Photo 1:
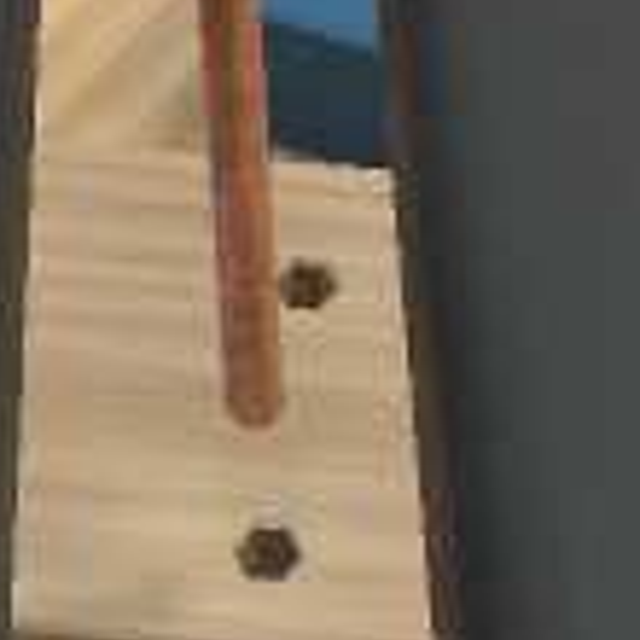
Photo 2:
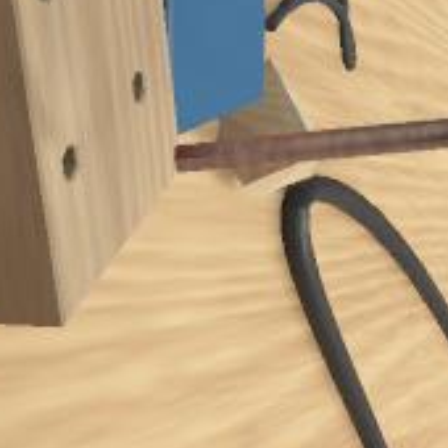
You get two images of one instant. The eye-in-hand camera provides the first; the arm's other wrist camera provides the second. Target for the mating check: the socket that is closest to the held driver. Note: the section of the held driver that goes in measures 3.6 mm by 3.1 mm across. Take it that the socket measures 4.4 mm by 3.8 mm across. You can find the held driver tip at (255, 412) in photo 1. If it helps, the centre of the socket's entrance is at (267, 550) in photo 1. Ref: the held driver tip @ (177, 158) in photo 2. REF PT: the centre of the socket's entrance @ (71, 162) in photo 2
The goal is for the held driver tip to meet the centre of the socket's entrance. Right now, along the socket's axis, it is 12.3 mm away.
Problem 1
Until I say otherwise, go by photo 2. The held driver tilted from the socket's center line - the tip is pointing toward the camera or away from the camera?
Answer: toward
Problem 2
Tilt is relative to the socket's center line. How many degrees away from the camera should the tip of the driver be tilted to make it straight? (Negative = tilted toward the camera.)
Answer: 8°
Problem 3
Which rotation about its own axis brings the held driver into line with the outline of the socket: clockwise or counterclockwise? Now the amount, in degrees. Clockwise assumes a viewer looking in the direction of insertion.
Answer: clockwise, 9 degrees
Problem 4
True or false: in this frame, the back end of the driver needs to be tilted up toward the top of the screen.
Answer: False
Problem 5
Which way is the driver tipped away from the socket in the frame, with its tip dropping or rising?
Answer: dropping
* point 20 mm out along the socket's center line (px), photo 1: (262, 340)
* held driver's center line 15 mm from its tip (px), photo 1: (242, 212)
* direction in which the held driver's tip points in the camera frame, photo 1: [0.06, 0.91, 0.40]
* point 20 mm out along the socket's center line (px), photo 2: (240, 169)
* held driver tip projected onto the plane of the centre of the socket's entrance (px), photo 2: (73, 154)
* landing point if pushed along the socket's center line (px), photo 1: (258, 538)
